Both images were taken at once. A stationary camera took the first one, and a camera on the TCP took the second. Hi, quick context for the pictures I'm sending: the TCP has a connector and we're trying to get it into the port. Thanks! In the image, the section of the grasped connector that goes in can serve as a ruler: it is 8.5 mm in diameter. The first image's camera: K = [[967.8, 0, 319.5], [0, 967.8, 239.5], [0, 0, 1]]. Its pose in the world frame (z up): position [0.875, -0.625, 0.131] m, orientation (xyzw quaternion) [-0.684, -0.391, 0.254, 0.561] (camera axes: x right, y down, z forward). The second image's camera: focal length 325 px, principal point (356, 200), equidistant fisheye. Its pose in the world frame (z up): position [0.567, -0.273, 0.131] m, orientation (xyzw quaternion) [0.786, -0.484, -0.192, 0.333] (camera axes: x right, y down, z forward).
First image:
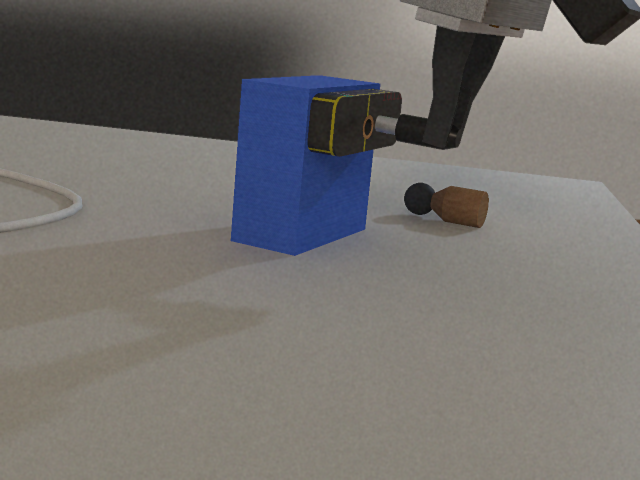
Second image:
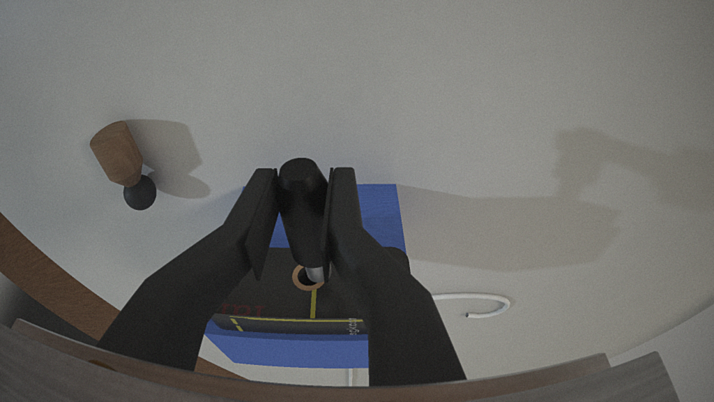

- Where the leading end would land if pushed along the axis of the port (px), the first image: (365, 121)
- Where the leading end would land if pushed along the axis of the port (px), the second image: (321, 283)
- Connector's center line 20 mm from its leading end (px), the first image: (411, 129)
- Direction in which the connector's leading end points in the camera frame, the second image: [0.04, 0.73, 0.68]
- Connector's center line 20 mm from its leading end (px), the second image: (311, 237)
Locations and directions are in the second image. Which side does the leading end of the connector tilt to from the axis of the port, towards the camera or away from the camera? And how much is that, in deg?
2° towards
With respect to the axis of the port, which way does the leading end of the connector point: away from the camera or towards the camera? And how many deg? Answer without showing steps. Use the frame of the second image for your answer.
2° towards
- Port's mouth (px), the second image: (309, 275)
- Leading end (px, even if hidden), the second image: (319, 274)
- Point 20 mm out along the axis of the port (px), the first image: (402, 132)
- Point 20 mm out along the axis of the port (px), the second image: (302, 243)
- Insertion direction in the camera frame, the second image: [0.00, 0.70, 0.71]
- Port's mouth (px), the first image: (368, 127)
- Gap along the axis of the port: 6.5 mm
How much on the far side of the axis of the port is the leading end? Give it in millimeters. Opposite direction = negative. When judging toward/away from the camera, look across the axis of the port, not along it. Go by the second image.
-4.4
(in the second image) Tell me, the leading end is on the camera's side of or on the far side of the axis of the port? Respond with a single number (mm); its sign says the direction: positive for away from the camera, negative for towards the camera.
-4.4
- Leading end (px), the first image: (376, 123)
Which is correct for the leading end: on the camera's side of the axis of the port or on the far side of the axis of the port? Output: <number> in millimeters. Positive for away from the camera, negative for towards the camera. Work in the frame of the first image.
-5.1
